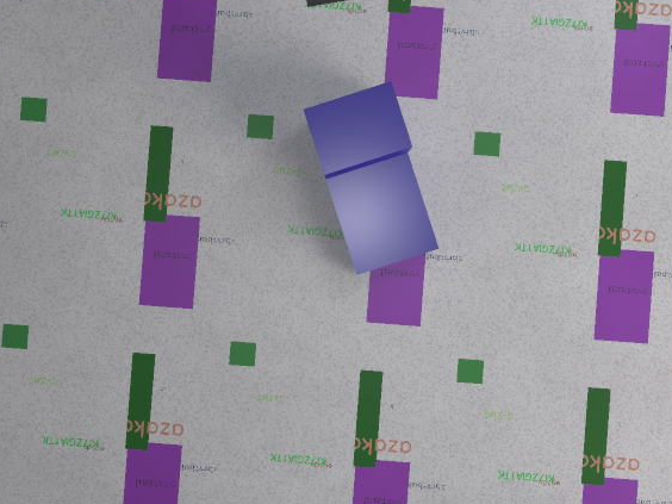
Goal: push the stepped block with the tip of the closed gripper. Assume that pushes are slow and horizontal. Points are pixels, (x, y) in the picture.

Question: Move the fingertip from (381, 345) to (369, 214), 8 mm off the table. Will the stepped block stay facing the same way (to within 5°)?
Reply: Yes
